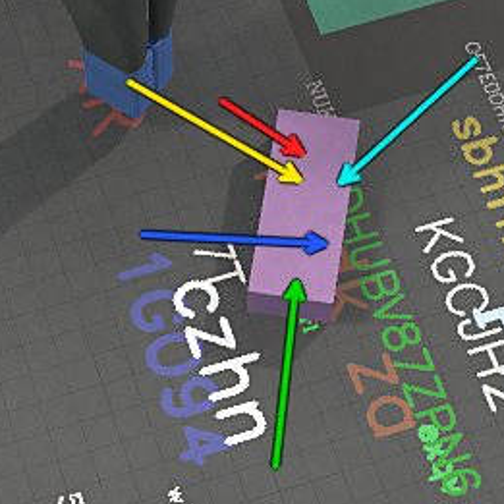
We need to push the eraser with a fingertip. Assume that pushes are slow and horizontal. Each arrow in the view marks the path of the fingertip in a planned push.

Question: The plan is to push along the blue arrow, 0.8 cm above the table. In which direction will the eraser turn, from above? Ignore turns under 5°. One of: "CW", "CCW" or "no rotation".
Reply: CCW
